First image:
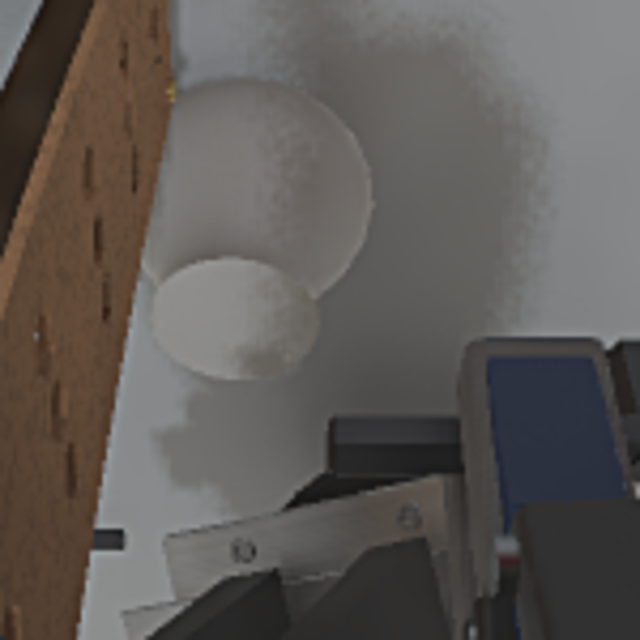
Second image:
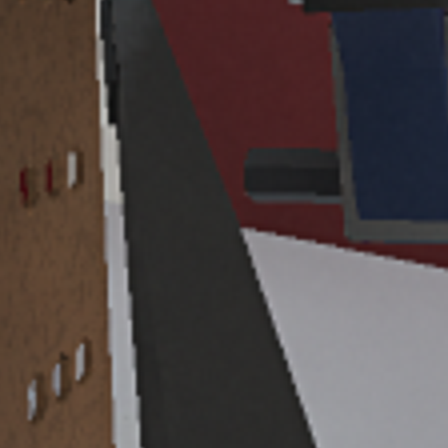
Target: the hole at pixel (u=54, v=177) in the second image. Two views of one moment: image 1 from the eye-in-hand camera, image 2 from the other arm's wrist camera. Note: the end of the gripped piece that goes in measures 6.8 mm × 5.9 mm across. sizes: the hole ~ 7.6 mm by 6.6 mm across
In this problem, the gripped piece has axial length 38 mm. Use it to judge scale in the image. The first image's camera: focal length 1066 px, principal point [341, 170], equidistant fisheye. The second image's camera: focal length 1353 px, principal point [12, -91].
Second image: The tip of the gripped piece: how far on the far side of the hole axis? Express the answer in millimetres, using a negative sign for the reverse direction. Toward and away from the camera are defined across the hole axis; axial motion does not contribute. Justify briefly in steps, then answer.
The second image: tip at [248, 174], hole at [54, 177]
The first image: tip at [328, 445], hole at [58, 409]
Let g be the gap along the axis, d the offset away from the second image's camera, and s the offset downward in the second image
s ≈ -0.4 mm
In the second image it looks 24.6 mm out along the axis: 0.94 g + 0.34 d = 24.6
In the first image it looks 2.8 mm across the axis (down is positive): -0.73 d - 0.68 s = 2.8
Solving: g = 27.4 mm, d = -3.5 mm
Answer: -3.5
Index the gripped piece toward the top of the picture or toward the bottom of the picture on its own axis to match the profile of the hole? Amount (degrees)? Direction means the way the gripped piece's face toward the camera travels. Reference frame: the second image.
Up, 6°
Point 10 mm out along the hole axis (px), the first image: [155, 413]
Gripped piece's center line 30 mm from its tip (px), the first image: [611, 444]
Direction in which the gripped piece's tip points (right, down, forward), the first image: [-1.00, -0.03, -0.07]
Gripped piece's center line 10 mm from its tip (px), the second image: [327, 176]
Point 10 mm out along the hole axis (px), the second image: [124, 177]
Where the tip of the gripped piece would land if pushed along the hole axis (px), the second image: [45, 173]
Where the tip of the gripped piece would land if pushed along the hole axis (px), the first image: [62, 437]
